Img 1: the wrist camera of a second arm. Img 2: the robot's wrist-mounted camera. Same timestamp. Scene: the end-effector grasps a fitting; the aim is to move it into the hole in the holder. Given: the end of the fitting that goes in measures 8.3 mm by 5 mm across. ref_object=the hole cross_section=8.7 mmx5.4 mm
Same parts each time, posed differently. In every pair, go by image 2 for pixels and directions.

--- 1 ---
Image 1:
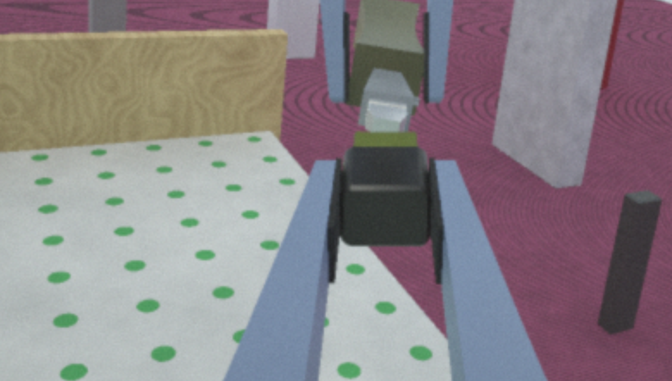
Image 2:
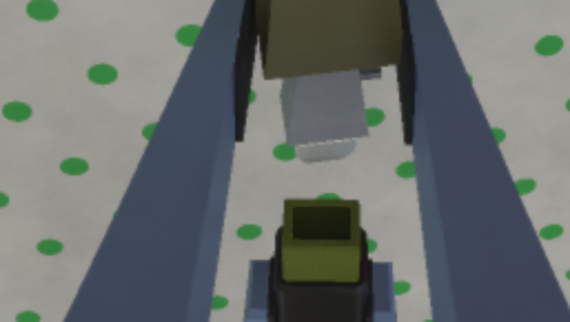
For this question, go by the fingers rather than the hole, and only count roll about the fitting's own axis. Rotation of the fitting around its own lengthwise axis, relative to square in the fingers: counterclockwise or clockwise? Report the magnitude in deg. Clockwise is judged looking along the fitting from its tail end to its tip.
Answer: counterclockwise, 10°
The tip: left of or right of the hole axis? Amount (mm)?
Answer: right, 0.1 mm
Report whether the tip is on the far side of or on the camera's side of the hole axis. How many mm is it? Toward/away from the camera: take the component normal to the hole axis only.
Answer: far side, 1.9 mm
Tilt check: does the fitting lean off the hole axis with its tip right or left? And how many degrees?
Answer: 0°
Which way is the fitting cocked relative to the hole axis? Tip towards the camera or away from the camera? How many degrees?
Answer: 0°
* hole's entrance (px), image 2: x=321, y=222

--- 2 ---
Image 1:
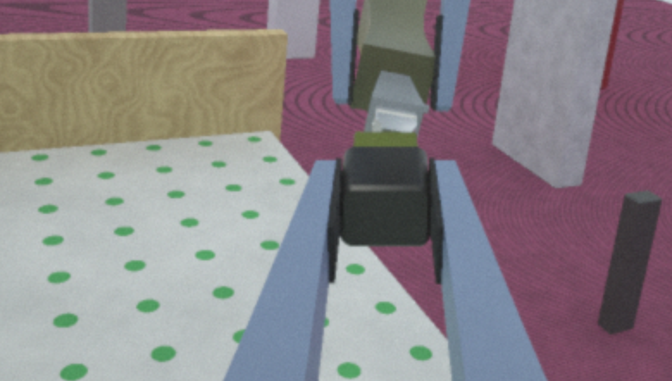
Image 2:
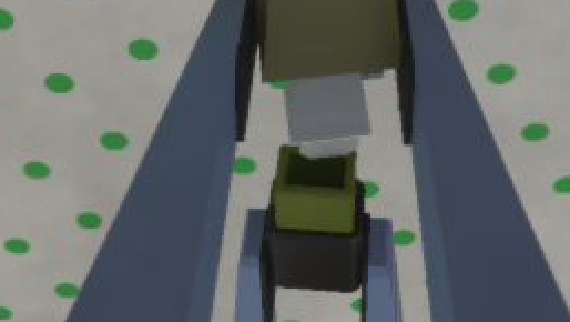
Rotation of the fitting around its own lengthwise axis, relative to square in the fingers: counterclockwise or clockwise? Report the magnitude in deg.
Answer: counterclockwise, 8°
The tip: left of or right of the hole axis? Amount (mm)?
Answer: right, 1.8 mm
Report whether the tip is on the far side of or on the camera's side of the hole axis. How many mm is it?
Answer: camera's side, 0.1 mm
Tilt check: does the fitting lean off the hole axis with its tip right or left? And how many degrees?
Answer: 0°
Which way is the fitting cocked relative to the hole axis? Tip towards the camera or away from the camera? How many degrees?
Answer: away, 2°
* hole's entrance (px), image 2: x=315, y=169

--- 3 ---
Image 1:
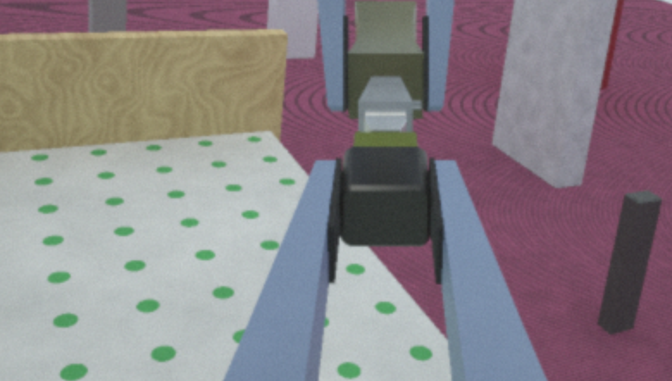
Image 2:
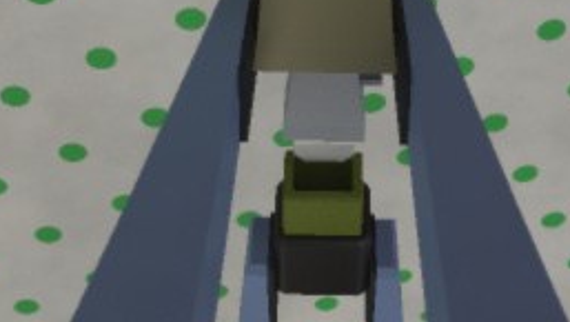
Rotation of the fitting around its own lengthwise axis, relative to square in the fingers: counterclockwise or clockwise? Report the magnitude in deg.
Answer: 0°
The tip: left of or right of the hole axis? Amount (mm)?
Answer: 0.0 mm
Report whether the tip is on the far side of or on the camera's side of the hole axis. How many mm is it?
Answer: 0.0 mm
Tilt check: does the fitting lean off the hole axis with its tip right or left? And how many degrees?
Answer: 0°
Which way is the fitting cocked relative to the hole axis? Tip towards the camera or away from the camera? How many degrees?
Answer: 0°
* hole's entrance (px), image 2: x=323, y=173

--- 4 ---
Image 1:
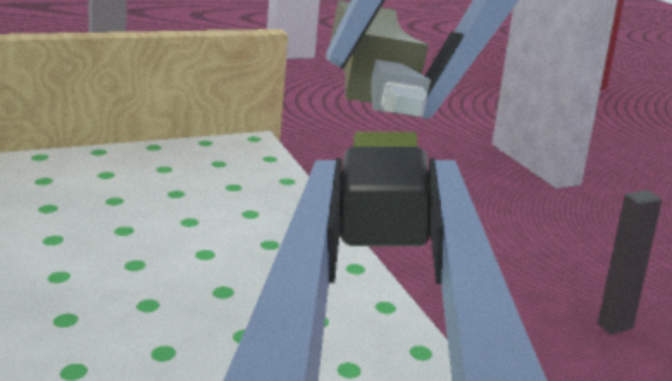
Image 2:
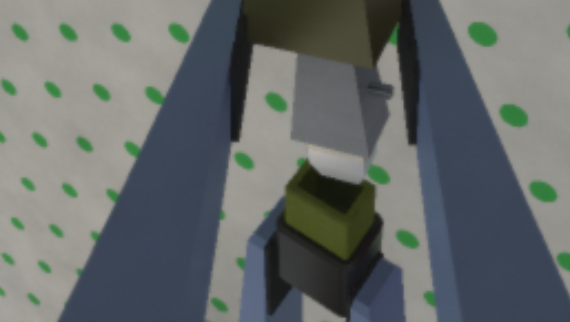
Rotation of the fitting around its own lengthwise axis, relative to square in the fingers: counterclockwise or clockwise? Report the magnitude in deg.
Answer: clockwise, 21°
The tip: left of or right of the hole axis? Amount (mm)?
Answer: right, 2.0 mm
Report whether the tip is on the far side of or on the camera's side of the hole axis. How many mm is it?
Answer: camera's side, 5.7 mm
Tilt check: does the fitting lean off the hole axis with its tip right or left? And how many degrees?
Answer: right, 5°
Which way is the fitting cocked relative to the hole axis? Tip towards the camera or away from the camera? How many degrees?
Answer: towards, 10°
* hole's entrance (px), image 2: x=330, y=186

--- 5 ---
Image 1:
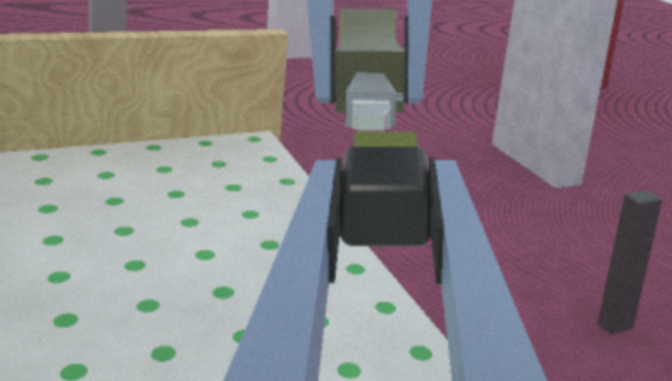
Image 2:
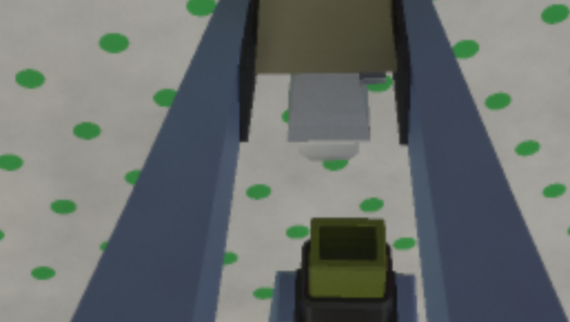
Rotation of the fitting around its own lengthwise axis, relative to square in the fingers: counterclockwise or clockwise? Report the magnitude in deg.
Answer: counterclockwise, 1°
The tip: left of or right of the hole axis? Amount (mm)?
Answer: left, 3.2 mm
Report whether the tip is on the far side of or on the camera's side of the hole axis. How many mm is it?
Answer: far side, 3.2 mm
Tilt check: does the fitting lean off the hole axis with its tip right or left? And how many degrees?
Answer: right, 2°
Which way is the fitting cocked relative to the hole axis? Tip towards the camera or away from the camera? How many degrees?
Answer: towards, 3°
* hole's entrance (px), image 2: x=348, y=242

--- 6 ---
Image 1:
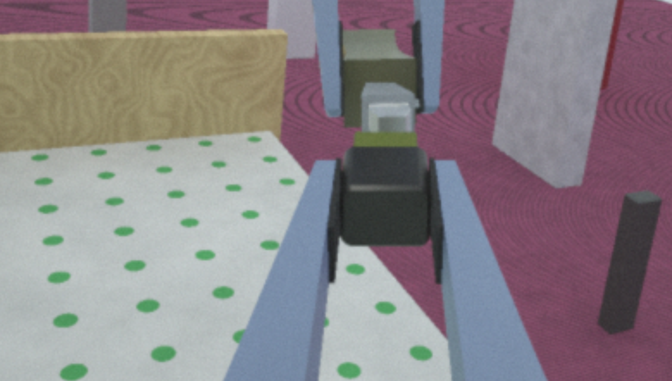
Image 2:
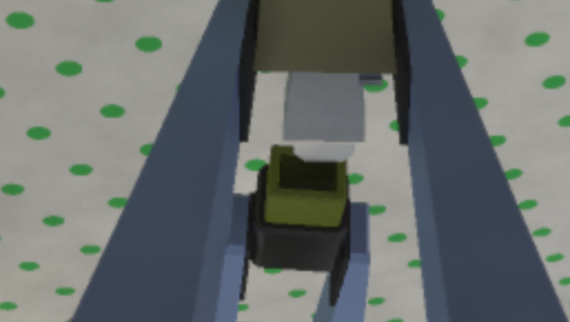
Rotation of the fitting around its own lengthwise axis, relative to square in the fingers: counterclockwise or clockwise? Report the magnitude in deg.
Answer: 0°
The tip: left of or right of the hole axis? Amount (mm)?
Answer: right, 1.5 mm
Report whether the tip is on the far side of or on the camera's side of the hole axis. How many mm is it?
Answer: camera's side, 0.9 mm
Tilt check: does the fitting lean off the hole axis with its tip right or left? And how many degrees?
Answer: right, 7°
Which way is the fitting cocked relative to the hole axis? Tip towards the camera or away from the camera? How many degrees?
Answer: towards, 8°
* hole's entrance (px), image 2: x=308, y=172
